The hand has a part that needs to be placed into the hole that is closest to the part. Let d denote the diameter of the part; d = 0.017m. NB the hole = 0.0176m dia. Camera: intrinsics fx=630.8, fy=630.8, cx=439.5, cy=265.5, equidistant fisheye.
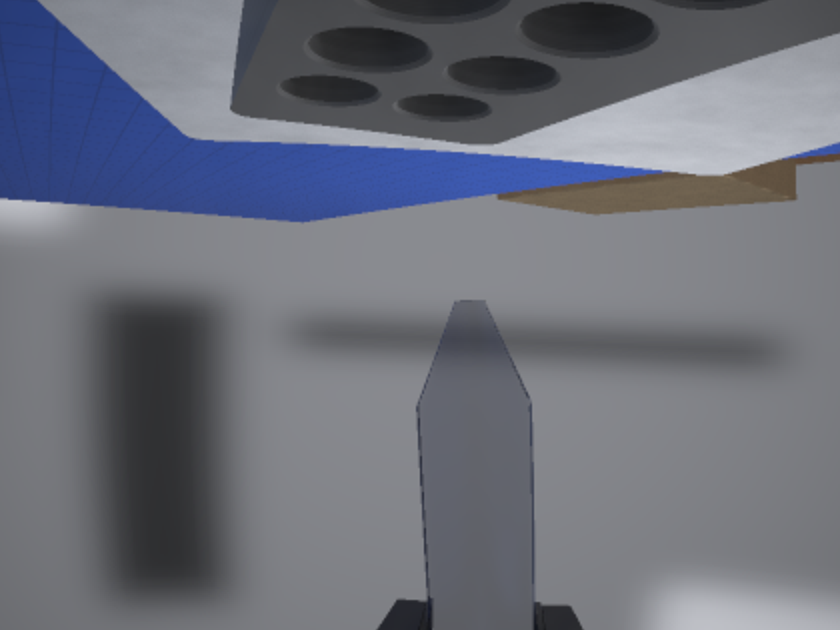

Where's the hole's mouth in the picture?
(501, 77)

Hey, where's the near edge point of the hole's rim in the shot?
(503, 58)

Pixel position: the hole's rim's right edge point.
(556, 79)

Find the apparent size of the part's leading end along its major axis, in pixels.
29 px

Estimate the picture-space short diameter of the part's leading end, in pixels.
1 px

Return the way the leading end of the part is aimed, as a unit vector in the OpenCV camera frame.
[-0.05, -1.00, 0.03]

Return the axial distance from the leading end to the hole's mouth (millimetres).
35 mm

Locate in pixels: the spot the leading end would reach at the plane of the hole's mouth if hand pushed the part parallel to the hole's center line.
(477, 66)

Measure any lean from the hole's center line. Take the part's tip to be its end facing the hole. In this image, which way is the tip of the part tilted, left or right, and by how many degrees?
Left, 5 degrees

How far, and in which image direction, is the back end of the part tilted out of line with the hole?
5° to the right

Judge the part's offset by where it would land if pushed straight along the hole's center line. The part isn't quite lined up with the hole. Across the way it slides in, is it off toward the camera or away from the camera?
toward

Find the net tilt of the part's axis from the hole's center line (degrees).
5°
